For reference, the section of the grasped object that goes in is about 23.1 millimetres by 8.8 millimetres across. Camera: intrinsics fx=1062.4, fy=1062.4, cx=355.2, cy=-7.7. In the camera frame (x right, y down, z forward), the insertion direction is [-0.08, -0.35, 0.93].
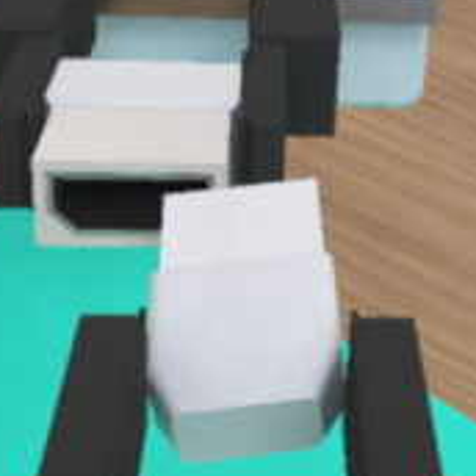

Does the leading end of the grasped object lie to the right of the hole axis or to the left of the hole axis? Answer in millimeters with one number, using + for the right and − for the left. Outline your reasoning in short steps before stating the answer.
Leading end at (243, 206), hole at (130, 204)
Gap along the axis ≈ 2.5 mm
Pushed straight in, it lands at (244, 198)
Its miss has a component of 111.7 px to the right
Scale that way ≈ 6.44 px/mm
Offset = 111.7 / 6.44 = 17.3 mm
Final answer: 17.3
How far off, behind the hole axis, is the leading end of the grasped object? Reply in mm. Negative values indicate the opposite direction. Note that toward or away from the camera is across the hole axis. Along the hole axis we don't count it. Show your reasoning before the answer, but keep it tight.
Leading end at (243, 206), hole at (130, 204)
Gap along the axis ≈ 2.5 mm
Pushed straight in, it lands at (244, 198)
Its miss has a component of 17.5 px toward the viewer
Scale that way ≈ 5.54 px/mm
Offset = 17.5 / 5.54 = 3.2 mm
Final answer: -3.2
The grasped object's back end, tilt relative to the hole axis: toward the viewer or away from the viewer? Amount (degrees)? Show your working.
If it were straight, the grasped object would be seen about 32° from end-on
It's seen about 44° from end-on
Its back end leans 44 - 32 = 12° away from the viewer, so its leading end points toward the viewer
Final answer: away, 12°
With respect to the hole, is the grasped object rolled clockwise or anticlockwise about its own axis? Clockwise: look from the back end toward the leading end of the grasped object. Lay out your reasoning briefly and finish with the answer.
Across its leading end, its midline runs from (169, 214) to (317, 198)
Matched to the hole, that would run from (168, 207) to (317, 205)
So it's rolled about 8° anticlockwise
Final answer: anticlockwise
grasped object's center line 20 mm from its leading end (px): (246, 308)
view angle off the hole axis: 32°
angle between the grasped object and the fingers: 12°
